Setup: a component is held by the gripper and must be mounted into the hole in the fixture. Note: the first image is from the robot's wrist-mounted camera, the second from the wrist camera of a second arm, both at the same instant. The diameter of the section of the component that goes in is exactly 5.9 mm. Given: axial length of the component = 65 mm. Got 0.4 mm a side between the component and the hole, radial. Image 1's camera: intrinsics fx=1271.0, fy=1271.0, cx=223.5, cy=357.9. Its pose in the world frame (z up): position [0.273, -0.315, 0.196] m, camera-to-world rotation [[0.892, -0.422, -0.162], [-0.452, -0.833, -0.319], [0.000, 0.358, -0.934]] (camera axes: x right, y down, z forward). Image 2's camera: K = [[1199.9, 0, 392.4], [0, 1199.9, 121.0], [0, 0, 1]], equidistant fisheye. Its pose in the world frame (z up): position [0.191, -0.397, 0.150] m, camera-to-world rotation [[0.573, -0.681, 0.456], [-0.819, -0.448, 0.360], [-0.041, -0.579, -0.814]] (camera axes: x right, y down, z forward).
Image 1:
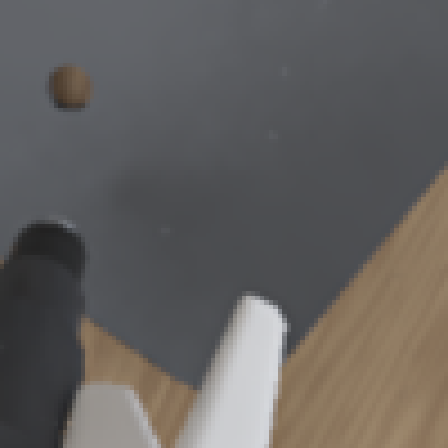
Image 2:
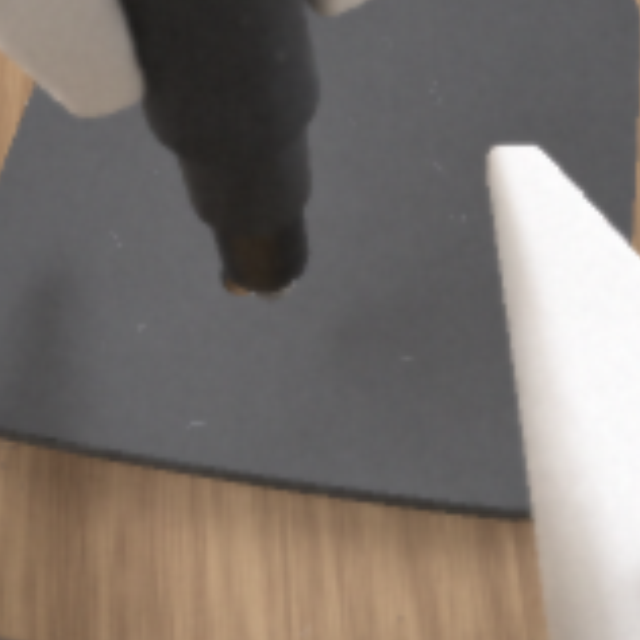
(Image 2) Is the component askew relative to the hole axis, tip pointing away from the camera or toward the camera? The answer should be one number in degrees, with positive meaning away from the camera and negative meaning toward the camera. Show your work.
If it were straight, the component would be seen about 29° from end-on
It's seen about 25° from end-on
Its back end leans 29 - 25 = 4° toward the camera, so its tip points away from the camera
=> +4
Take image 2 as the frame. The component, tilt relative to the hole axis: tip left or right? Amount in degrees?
Left, 1°
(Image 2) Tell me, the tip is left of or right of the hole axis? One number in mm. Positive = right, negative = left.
+3.0
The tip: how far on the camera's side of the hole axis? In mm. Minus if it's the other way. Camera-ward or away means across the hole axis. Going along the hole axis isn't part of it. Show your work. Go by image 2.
Tip at (270, 278), hole at (243, 273)
Gap along the axis ≈ 24.9 mm
Pushed straight in, it lands at (294, 367)
Its miss has a component of 104.2 px toward the camera
Scale that way ≈ 6.66 px/mm
Offset = 104.2 / 6.66 = 15.6 mm
=> +15.6
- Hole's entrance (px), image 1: (69, 88)
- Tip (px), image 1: (55, 238)
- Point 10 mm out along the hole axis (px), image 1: (61, 99)
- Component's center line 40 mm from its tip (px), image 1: (12, 368)
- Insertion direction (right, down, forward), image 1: [0.00, -0.36, 0.93]
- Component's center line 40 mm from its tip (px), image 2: (228, 80)
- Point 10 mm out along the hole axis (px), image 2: (231, 237)
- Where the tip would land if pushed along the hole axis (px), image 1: (75, 193)
